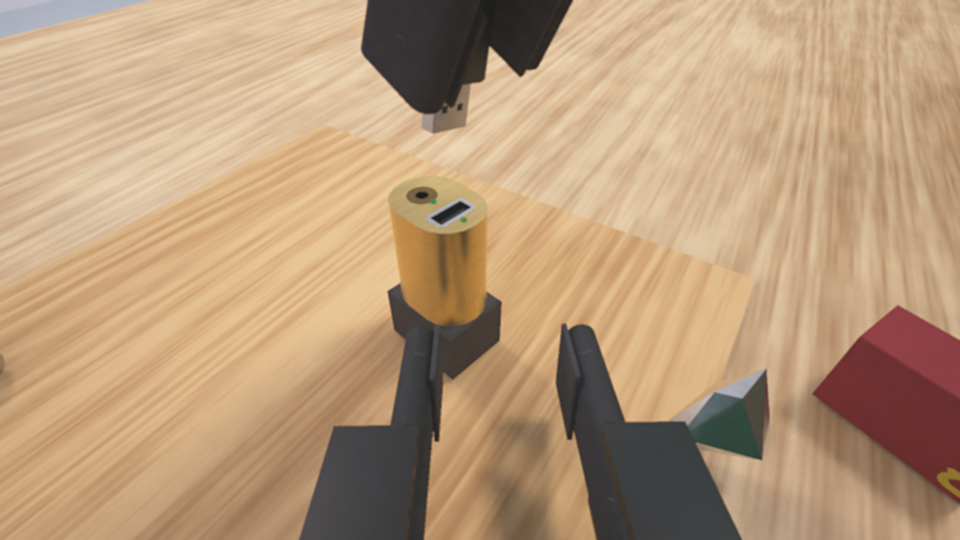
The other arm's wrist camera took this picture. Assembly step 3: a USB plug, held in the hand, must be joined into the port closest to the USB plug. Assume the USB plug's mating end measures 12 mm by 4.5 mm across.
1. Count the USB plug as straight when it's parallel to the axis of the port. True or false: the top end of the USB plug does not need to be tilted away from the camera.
True
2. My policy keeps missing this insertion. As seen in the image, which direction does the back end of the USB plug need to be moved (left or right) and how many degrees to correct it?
Left, 8 degrees
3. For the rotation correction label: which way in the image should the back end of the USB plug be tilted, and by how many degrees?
Left, 8°
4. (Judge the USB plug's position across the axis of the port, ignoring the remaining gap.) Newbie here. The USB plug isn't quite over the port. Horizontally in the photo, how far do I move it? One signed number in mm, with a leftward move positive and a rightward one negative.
-1 mm
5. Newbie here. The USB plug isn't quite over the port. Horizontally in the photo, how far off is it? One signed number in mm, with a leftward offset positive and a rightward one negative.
+1 mm
